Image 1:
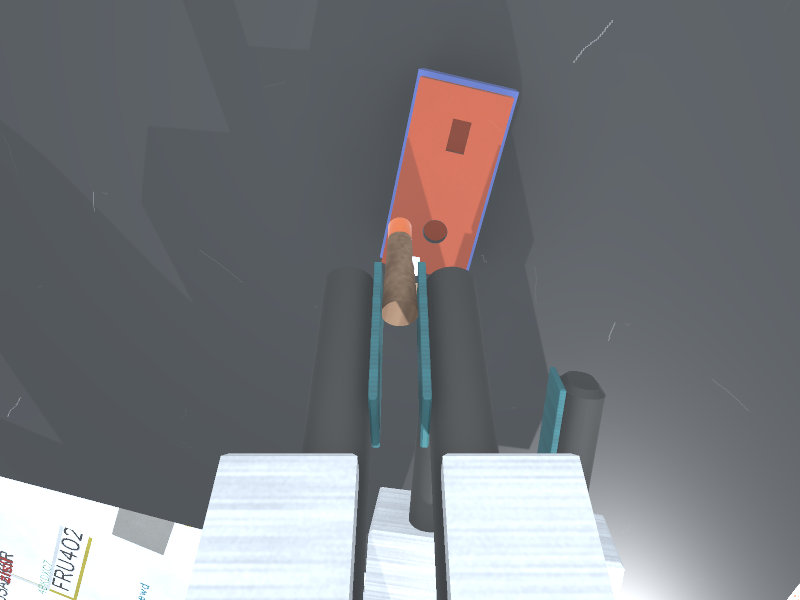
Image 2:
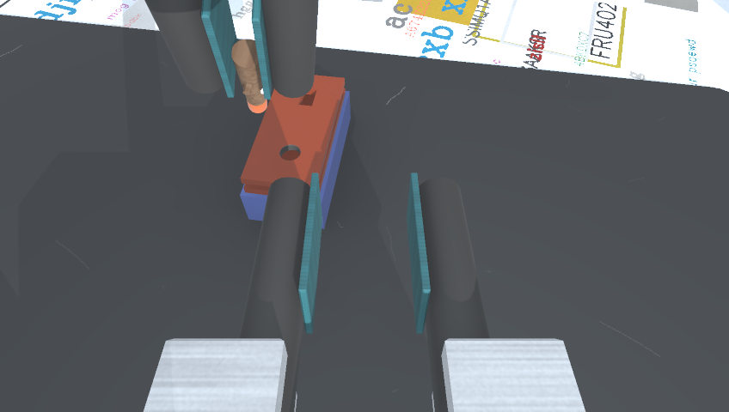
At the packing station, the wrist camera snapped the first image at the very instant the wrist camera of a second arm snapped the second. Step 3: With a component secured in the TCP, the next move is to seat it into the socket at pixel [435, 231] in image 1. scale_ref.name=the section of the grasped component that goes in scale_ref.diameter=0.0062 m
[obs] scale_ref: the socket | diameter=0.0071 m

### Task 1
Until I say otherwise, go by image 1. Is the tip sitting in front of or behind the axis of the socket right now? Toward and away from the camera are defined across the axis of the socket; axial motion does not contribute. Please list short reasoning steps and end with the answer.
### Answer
Image 1: tip at x=399, y=226, socket at x=435, y=231
Image 2: tip at x=257, y=104, socket at x=290, y=152
Let g be the gap along the axis, d the offset away from image 1's camera, and s the offset to the right in image 1
s ≈ -9.9 mm
In image 1 it looks 0.6 mm out along the axis: 0.29 g + 0.95 d + 0.1 s = 0.6
In image 2 it looks 17.1 mm out along the axis: 0.66 g - 0.67 d - 0.34 s = 17.1
Solving: g = 17.2 mm, d = -3.6 mm
Answer: In front

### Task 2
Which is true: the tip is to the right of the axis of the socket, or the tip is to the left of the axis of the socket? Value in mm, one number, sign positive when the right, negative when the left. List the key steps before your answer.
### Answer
Tip at x=399, y=226, socket at x=435, y=231
Gap along the axis ≈ 17.1 mm
Pushed straight in, it lands at x=406, y=210
Its miss has a component of 33.4 px to the left
Scale that way ≈ 3.37 px/mm
Offset = 33.4 / 3.37 = 9.9 mm
Answer: -9.9

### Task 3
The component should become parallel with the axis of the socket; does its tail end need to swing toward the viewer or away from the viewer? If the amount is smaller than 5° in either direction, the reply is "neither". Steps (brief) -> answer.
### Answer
If it were straight, the component would be seen about 18° from end-on
It's seen about 38° from end-on
Its tail end leans 38 - 18 = 20° away from the viewer, so its tip points toward the viewer
Answer: Toward

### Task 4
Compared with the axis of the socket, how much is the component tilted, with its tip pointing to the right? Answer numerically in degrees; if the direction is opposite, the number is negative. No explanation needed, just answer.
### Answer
-12
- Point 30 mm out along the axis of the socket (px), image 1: x=427, y=266
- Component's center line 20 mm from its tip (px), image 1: x=399, y=277
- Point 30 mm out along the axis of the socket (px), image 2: x=276, y=86
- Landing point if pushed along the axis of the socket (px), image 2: x=266, y=140

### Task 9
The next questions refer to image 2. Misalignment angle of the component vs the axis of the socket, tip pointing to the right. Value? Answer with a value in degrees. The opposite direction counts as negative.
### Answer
-2

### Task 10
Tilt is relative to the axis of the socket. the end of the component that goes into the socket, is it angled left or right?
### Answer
left
